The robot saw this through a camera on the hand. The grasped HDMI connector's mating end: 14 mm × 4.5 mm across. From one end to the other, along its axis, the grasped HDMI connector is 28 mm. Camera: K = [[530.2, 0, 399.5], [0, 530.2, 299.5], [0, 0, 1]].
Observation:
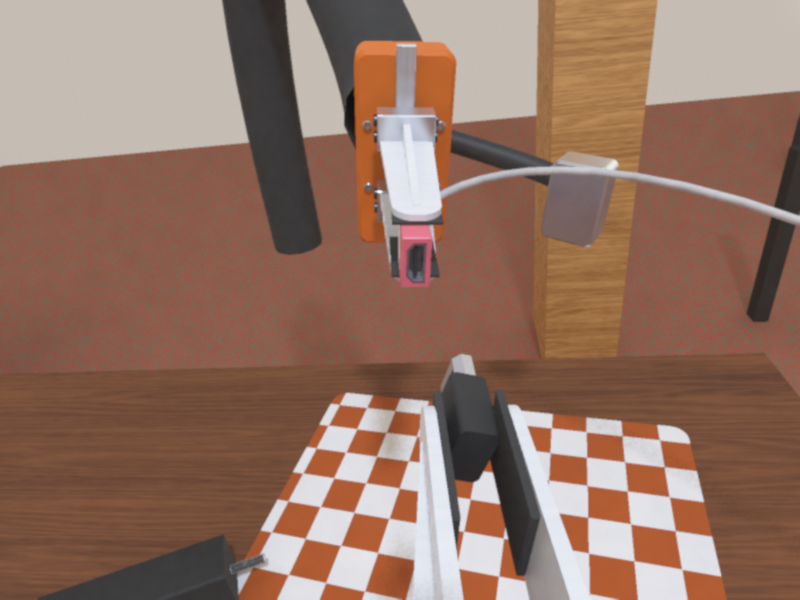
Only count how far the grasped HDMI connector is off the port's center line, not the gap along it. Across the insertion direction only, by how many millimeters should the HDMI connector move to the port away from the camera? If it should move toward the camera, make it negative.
-2.0 mm
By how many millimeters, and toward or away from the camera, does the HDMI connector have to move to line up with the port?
2.0 mm toward the camera.
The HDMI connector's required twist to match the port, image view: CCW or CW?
CCW
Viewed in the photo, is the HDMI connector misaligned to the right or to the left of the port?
Right
